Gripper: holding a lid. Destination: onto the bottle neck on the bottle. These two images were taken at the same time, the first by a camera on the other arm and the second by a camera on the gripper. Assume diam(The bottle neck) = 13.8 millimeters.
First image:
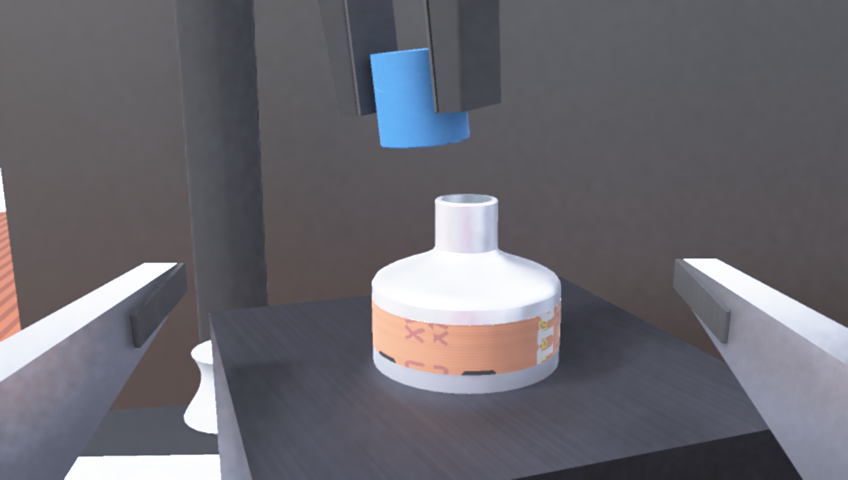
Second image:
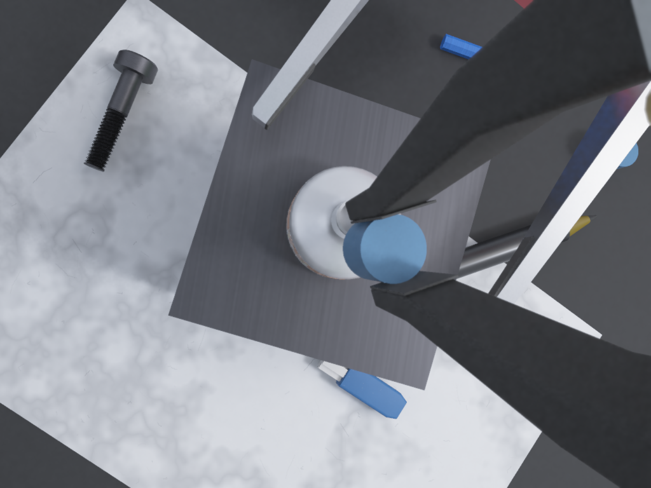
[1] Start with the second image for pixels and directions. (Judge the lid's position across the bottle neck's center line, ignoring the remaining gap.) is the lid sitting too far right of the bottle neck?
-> yes
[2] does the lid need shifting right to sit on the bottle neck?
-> no
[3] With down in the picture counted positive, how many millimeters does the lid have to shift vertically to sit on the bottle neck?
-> -11 mm
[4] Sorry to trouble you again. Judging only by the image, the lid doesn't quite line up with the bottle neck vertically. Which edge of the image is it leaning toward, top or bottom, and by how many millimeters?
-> Bottom, 11 mm
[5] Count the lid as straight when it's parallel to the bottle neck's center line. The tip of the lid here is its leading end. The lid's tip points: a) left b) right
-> a
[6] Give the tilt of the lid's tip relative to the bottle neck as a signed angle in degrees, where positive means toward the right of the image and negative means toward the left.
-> -5.4°
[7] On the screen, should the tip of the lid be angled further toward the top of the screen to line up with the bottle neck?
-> No
